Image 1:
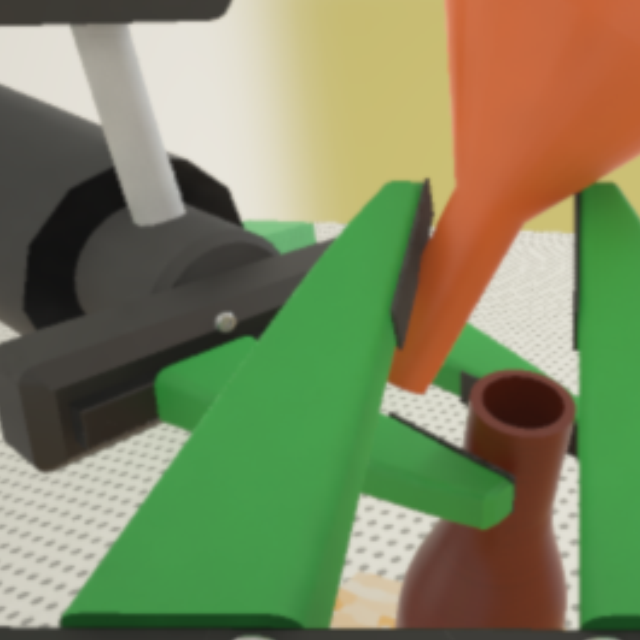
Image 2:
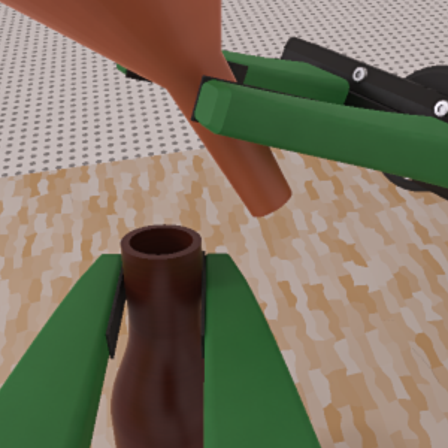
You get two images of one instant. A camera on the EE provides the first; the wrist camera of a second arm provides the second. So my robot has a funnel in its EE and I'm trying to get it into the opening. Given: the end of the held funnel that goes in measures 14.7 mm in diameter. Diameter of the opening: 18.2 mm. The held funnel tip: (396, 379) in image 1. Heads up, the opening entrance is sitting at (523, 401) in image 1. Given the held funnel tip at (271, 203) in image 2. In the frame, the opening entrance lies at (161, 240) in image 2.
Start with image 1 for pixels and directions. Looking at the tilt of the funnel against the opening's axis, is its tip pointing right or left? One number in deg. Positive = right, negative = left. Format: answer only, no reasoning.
-19.1
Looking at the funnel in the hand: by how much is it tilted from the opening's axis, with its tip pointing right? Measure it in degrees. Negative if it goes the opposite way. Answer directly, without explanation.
-19.1
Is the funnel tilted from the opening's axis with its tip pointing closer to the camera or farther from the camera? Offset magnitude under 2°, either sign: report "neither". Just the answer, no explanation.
closer
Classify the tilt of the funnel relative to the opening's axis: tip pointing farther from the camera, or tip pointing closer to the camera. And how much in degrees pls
25.7° closer
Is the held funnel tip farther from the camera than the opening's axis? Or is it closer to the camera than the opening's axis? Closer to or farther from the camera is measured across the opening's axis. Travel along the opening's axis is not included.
closer
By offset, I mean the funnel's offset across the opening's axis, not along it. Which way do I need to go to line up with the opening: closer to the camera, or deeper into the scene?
Deeper into the scene.
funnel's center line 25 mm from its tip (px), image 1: (460, 259)
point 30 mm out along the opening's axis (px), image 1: (547, 281)
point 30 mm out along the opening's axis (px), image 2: (154, 133)
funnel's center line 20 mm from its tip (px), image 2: (231, 134)
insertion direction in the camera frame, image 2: [-0.01, 0.86, 0.51]
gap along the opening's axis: 15 mm
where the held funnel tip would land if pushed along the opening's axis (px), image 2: (268, 255)
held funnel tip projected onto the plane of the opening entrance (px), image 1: (389, 441)
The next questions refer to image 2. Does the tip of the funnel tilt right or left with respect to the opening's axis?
right
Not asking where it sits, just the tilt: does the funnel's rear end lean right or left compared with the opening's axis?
left
